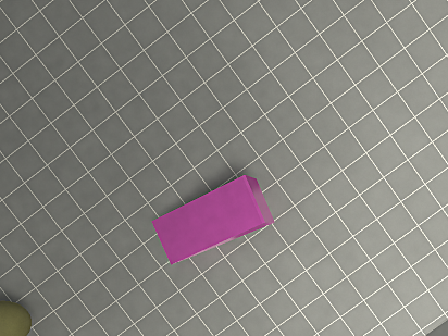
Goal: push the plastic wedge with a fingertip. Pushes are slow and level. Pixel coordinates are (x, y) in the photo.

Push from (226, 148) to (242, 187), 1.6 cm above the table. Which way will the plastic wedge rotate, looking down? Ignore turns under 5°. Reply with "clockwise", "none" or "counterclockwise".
clockwise

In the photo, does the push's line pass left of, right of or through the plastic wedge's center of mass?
Right of it

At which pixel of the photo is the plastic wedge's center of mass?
(223, 216)

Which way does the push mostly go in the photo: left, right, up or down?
down
